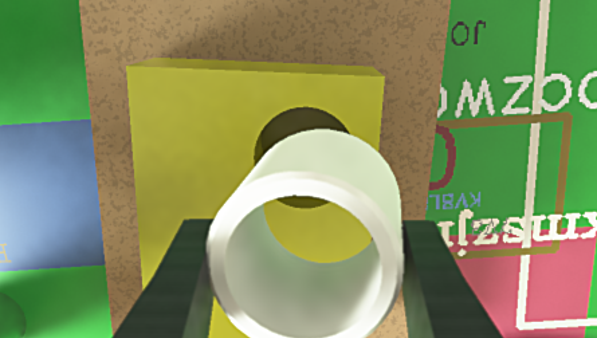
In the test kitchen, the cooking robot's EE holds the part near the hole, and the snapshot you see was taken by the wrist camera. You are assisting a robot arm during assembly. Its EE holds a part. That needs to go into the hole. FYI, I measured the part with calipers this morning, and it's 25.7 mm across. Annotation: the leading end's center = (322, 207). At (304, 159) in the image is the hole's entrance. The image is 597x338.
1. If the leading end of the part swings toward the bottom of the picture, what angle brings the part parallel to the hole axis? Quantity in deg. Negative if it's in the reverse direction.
+1

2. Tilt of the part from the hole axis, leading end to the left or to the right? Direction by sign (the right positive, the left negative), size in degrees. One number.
+7

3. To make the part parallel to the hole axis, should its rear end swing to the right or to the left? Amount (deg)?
Right, 7°

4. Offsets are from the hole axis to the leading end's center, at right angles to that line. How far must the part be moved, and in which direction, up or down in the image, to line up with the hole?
5 mm down

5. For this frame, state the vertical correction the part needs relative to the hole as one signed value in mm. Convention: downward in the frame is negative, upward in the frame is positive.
-5 mm

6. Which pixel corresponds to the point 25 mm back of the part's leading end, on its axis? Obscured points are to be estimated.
(303, 265)

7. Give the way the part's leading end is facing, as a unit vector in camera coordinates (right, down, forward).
[0.12, -0.41, 0.90]

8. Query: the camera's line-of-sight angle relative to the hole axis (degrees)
12°

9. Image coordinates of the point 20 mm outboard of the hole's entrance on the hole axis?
(304, 178)

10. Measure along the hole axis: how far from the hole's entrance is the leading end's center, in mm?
Can't tell exactly when looking along the axis: probably 50 to 68 mm. A side view would help.

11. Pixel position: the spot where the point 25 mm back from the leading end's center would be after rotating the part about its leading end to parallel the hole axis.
(327, 262)

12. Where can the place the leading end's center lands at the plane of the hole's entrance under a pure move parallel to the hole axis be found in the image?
(317, 138)

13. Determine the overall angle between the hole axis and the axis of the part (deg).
7°
